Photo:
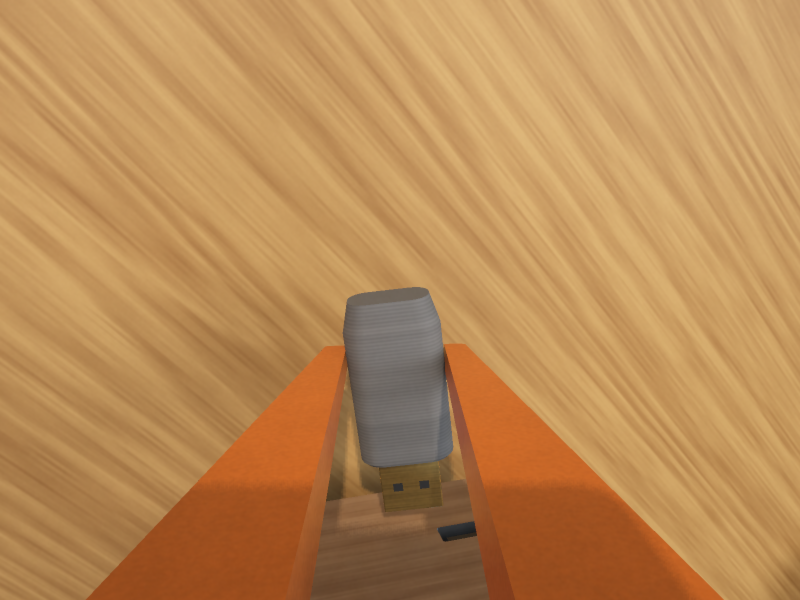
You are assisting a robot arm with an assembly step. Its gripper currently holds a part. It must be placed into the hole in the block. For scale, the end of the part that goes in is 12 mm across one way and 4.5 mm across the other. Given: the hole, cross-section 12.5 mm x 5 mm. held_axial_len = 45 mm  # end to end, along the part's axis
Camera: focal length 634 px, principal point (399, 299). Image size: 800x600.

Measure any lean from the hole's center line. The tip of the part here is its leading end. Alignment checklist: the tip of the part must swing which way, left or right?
left
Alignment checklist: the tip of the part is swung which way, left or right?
right
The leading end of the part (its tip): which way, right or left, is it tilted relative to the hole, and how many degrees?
Right, 6°
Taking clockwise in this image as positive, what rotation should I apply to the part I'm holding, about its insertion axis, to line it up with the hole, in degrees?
-14°
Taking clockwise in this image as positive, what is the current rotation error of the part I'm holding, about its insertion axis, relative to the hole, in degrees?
+14°
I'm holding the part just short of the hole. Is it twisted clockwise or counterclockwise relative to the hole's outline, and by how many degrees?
Clockwise, 14 degrees.
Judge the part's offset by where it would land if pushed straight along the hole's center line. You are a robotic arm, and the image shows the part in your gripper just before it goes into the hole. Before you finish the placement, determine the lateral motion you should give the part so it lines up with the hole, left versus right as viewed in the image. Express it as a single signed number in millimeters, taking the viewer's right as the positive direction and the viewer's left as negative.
+11 mm
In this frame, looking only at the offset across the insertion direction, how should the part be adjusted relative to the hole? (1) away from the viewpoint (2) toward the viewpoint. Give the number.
1
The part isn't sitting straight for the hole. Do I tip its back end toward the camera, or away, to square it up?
Away
